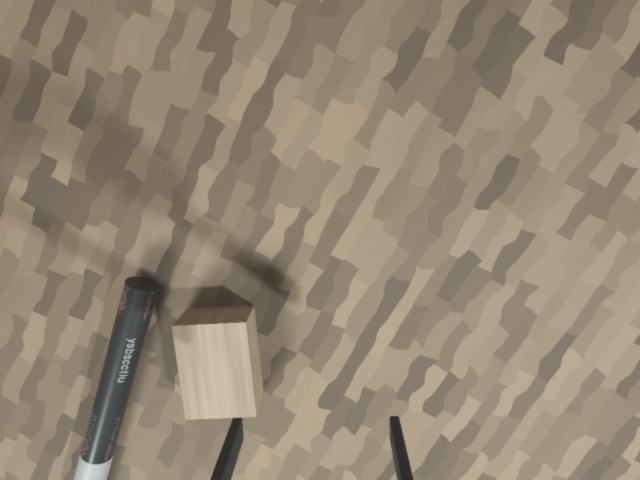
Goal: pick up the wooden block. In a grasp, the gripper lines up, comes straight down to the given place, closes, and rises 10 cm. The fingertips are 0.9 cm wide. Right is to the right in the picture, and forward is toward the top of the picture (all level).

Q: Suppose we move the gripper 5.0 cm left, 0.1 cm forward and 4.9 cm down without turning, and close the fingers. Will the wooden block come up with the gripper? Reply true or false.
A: true

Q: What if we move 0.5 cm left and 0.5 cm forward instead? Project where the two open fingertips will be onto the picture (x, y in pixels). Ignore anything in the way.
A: [230, 416] and [376, 415]

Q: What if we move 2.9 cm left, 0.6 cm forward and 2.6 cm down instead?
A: [190, 376] and [315, 374]

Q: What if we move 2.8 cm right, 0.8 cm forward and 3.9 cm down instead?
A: [319, 360] and [440, 358]
